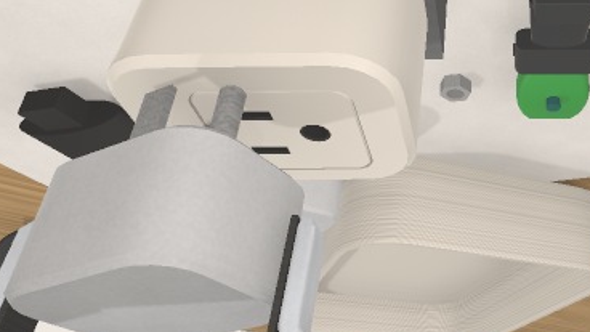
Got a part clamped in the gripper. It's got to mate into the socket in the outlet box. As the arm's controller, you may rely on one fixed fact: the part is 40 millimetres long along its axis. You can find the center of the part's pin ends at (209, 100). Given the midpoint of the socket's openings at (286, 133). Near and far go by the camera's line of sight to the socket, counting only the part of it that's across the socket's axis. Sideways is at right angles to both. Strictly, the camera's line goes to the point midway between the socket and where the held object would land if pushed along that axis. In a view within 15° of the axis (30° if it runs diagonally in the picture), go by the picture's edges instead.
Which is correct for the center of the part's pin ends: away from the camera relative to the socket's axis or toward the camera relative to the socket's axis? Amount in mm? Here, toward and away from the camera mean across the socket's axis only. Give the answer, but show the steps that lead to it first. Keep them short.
Leading end at (209, 100), socket at (286, 133)
Gap along the axis ≈ 0.5 mm
Pushed straight in, it lands at (209, 98)
Its miss has a component of 17.0 px toward the camera
Scale that way ≈ 2.75 px/mm
Offset = 17.0 / 2.75 = 6.2 mm
Answer: Toward, 6.2 mm
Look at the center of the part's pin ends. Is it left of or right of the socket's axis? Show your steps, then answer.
Leading end at (209, 100), socket at (286, 133)
Gap along the axis ≈ 0.5 mm
Pushed straight in, it lands at (209, 98)
Its miss has a component of 83.7 px left
Scale that way ≈ 5.41 px/mm
Offset = 83.7 / 5.41 = 15.5 mm
Answer: Left
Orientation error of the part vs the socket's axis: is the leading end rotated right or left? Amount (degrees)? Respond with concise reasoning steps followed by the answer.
Leading end at (209, 100)
30 mm back along its center line: (167, 248)
If it were straight, that would be at (160, 249)
The difference has a component of 7.4 px right
At about 6.77 px/mm, that's 7.4 / 6.77 = 1.1 mm
Its tail end leans asin(1.1 / 30) = 2° that way, so its leading end points left
Answer: Left, 2 deg
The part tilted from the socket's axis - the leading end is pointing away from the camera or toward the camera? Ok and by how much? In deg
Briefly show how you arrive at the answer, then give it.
If it were straight, the part would be seen about 57° from end-on
It's seen about 56° from end-on
Its tail end leans 57 - 56 = 1° toward the camera, so its leading end points away from the camera
Answer: Away, 1 deg
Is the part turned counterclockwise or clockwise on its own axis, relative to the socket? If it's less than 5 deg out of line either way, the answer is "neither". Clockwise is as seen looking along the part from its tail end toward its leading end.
Counterclockwise
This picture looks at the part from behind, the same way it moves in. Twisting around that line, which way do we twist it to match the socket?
Clockwise.
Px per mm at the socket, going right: 5.1
